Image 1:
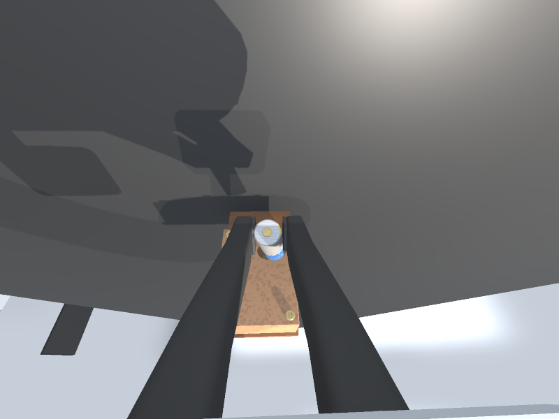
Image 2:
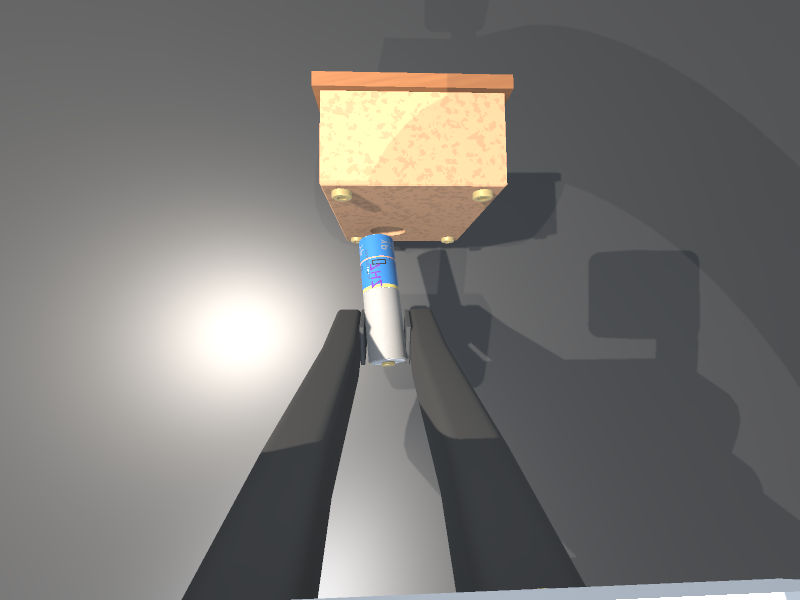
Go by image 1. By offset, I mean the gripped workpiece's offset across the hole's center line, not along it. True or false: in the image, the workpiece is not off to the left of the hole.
True
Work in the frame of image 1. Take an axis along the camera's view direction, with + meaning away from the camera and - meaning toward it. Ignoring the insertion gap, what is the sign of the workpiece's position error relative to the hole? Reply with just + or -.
-
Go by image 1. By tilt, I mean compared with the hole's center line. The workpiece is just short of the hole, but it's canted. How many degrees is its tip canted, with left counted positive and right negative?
-5°
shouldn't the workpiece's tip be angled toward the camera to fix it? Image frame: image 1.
yes
